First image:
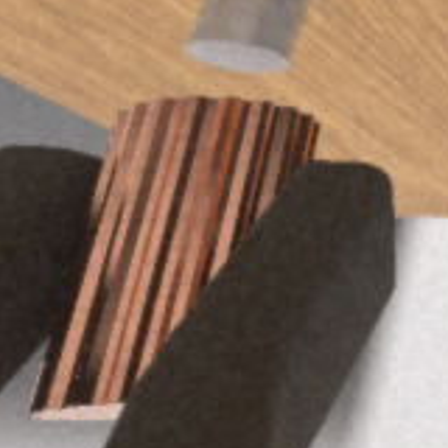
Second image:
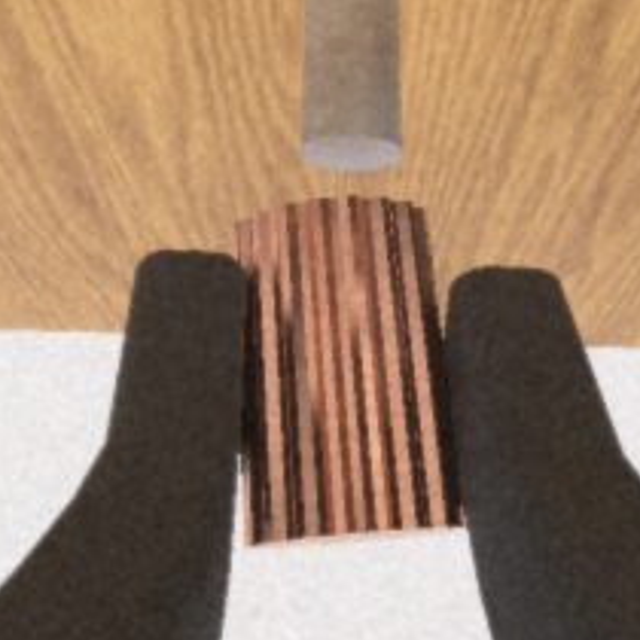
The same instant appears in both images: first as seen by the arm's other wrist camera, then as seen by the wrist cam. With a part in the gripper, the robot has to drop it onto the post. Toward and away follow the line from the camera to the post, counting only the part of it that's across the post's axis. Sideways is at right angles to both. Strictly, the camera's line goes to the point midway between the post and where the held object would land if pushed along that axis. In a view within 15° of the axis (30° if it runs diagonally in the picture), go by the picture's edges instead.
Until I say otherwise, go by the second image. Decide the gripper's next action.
Tilt the part's back end 6 deg left, pivoting on its leading end. Move the part 2 mm right and 4 mm towards the camera. Then guide it straight on.
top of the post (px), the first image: (237, 57)
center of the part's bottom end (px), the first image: (222, 121)
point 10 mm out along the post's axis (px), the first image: (190, 183)
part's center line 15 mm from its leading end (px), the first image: (171, 324)
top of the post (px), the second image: (350, 153)
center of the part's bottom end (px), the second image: (329, 224)
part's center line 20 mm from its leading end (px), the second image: (355, 528)
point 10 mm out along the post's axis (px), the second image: (349, 291)
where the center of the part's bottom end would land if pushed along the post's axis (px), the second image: (330, 168)
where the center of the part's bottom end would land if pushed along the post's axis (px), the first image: (240, 71)
